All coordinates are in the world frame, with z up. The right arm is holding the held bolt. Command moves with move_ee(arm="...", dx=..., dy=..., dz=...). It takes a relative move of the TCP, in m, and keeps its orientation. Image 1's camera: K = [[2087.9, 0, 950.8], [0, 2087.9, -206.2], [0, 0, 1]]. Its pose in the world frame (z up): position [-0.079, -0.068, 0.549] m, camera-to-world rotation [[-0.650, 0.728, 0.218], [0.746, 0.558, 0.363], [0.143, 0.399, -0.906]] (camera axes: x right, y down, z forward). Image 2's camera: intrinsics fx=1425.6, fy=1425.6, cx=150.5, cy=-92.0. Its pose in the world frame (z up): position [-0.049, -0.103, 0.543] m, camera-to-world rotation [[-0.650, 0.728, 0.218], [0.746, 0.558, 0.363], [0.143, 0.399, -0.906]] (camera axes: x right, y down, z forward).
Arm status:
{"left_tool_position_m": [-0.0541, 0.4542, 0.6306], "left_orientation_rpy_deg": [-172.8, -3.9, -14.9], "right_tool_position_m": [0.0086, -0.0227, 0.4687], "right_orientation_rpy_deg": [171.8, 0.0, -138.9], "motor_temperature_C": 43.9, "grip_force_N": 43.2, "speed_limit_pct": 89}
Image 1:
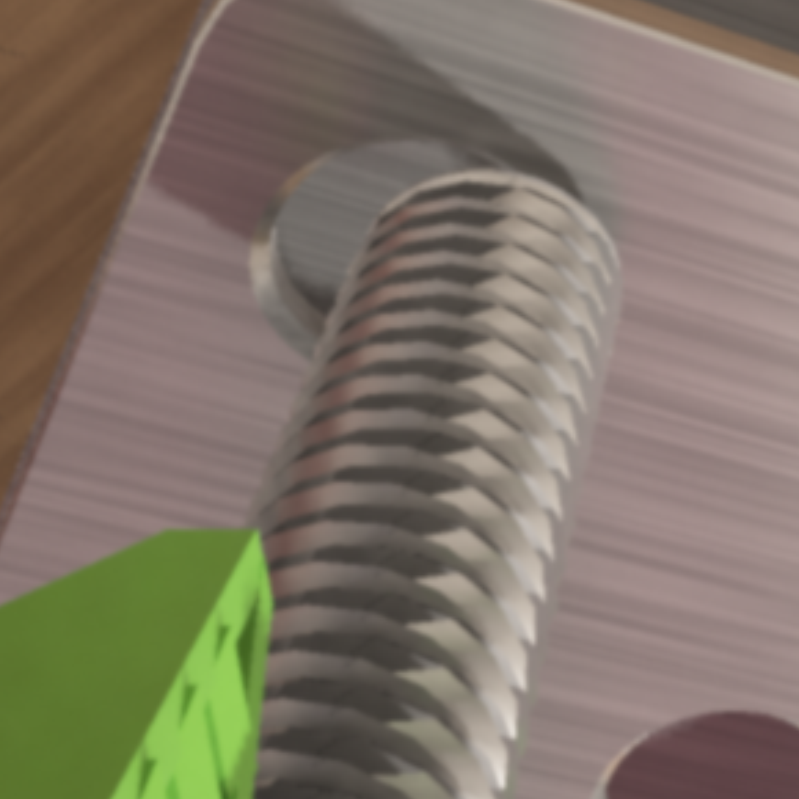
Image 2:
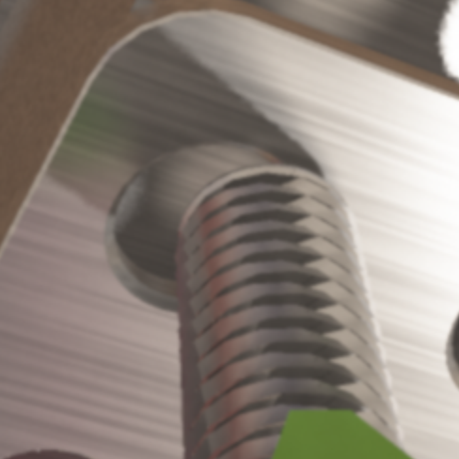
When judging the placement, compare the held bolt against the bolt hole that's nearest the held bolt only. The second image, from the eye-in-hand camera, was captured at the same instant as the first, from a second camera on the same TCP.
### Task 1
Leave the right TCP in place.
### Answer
move_ee(arm="right", dx=0.0000, dy=0.0000, dz=0.0000)

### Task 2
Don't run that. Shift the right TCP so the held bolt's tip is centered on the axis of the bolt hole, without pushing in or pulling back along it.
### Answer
move_ee(arm="right", dx=0.0040, dy=-0.0048, dz=0.0000)
